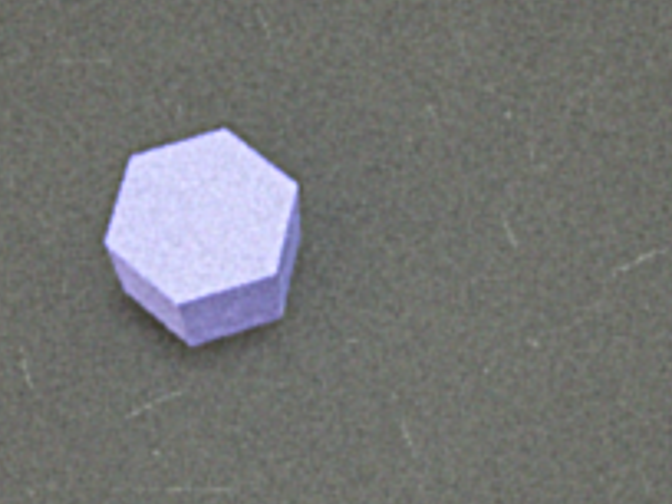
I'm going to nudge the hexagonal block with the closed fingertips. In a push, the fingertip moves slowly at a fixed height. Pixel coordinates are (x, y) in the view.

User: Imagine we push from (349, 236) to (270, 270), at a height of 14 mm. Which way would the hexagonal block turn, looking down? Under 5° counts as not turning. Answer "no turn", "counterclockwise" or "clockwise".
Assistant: clockwise
